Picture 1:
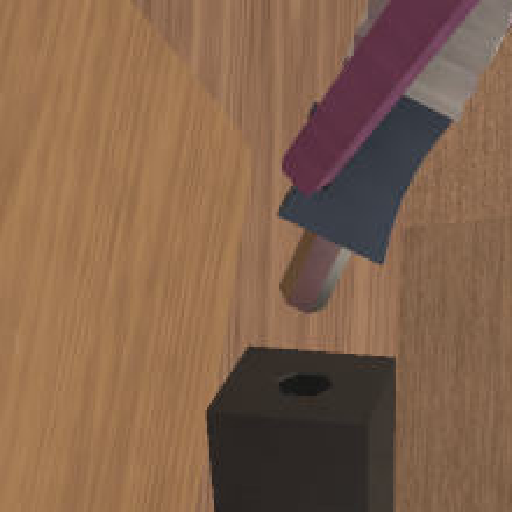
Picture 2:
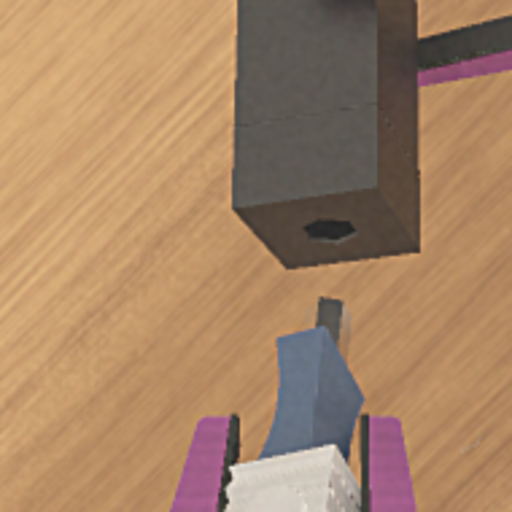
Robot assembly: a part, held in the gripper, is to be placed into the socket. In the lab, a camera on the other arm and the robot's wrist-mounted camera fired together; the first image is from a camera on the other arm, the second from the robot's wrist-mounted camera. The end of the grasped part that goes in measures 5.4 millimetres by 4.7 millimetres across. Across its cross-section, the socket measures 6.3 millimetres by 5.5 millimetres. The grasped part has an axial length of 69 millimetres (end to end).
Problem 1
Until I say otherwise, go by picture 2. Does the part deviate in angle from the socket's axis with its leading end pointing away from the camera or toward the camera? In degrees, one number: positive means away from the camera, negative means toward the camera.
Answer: 25

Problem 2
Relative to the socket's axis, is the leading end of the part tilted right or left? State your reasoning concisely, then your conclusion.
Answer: Leading end at (328,312)
20 mm back along its center line: (311,445)
If it were straight, that would be at (327,485)
The difference has a component of 15.9 px left
At about 9.52 px/mm, that's 15.9 / 9.52 = 1.7 mm
Its tail end leans asin(1.7 / 20) = 5° that way, so its leading end points right
Final answer: right
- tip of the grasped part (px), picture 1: (301,298)
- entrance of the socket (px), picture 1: (304,383)
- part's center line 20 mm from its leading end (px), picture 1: (379,133)
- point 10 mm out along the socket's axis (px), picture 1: (301,298)
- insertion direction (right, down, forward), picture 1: [0.02, 0.82, 0.57]
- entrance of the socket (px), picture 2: (329,231)
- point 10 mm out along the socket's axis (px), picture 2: (328,312)
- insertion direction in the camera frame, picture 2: [0.01, -0.95, 0.31]
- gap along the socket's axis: 10.0 mm
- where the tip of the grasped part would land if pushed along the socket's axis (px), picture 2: (329,231)
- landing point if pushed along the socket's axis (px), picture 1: (304,383)
